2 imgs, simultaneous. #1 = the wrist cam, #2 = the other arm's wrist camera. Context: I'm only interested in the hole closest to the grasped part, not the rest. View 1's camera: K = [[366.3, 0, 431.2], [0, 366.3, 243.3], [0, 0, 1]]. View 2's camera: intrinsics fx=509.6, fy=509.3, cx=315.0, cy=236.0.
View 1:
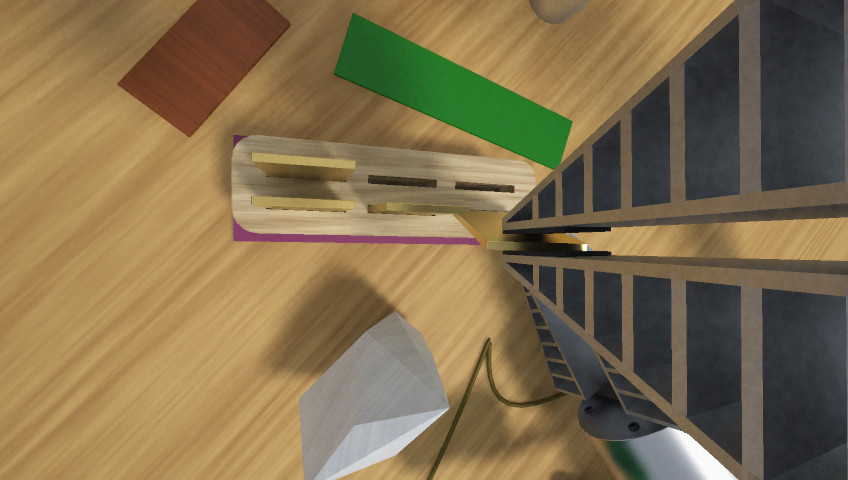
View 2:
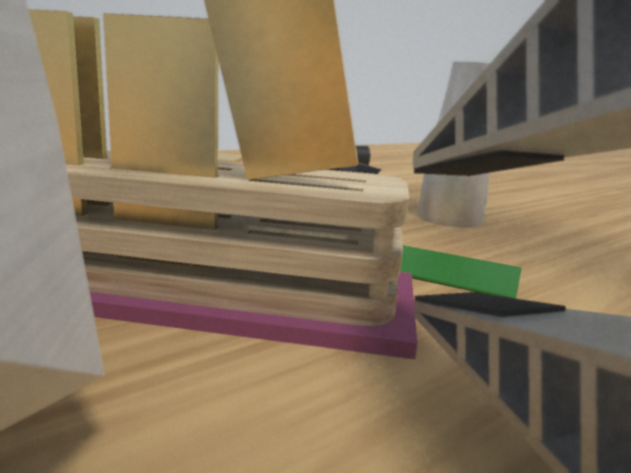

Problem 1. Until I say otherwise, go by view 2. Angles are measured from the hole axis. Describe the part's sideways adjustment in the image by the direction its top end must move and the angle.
Right, 14°
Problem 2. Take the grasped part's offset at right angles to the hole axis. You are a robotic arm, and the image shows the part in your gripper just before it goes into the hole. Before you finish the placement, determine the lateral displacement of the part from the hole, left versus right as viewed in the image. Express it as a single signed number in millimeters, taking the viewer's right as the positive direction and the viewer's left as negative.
-1 mm
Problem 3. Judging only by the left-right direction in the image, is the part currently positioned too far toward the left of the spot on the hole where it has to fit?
Yes
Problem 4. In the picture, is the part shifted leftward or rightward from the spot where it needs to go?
It's shifted leftward.
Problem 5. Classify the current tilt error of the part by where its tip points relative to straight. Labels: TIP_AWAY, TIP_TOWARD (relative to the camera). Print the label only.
TIP_AWAY
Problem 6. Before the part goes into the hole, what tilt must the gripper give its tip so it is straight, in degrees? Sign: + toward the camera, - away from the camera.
+7°
